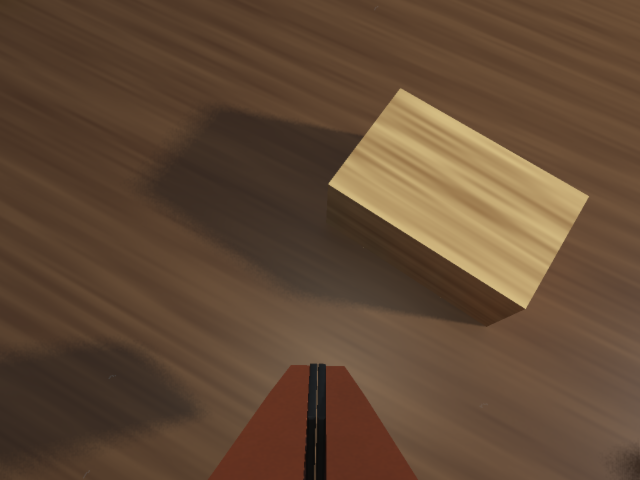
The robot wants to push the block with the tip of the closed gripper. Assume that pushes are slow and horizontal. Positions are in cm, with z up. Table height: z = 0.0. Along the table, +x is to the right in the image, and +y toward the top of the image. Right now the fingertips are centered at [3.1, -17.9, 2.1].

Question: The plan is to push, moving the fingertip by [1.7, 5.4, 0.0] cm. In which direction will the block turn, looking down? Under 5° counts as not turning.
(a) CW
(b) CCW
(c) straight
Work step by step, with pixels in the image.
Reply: The push goes from [316, 398] to [383, 181].
In the image, it goes mostly up.
The center of mass is at [444, 210]. Projected to the push's height, it's at [451, 199].
The push's line passes left of the center of mass.
Pushing up, left of the center of mass, turns it clockwise.
Answer: a
